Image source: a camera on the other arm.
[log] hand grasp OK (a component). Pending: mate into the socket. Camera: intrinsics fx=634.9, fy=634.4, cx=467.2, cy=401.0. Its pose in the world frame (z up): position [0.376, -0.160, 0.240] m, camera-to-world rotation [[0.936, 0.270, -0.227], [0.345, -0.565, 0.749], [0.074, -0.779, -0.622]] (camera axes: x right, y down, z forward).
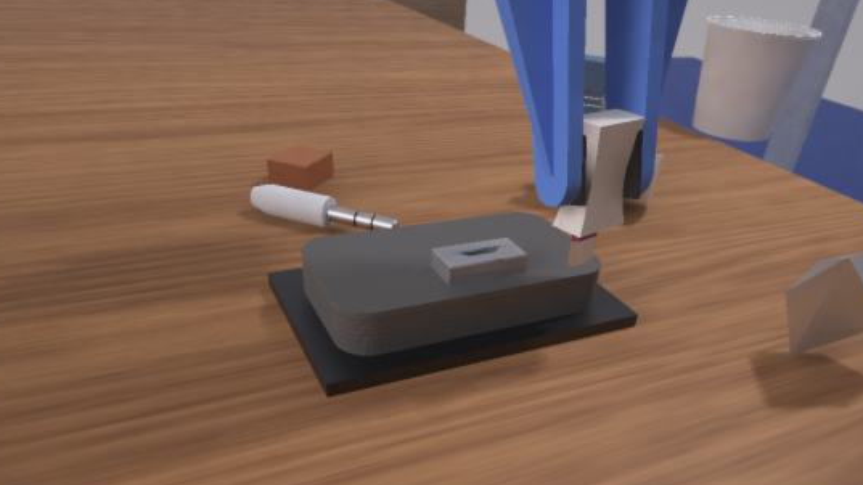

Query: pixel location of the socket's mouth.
(480, 251)
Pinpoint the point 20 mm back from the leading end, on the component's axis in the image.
(593, 198)
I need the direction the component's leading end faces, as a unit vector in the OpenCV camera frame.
[-0.07, 0.79, 0.61]
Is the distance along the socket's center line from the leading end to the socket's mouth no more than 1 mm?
yes
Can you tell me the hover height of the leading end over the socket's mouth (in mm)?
0
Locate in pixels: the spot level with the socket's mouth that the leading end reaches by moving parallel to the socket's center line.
(581, 263)
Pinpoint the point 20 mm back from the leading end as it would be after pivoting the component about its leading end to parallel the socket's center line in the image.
(593, 199)
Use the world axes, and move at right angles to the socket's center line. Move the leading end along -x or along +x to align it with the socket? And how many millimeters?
30 mm -x
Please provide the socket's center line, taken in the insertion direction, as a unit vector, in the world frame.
[0.00, 0.00, -1.00]
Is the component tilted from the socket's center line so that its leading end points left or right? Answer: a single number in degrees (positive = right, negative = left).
0
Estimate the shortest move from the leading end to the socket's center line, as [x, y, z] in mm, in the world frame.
[-30.3, -7.5, 0.0]
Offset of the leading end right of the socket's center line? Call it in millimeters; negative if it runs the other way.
31
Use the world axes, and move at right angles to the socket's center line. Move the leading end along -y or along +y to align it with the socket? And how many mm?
7 mm -y
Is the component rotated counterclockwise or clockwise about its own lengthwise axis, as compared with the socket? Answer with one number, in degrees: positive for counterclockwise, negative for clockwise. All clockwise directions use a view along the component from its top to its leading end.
15
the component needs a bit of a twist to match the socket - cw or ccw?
cw
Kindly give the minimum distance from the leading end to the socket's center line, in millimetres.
31
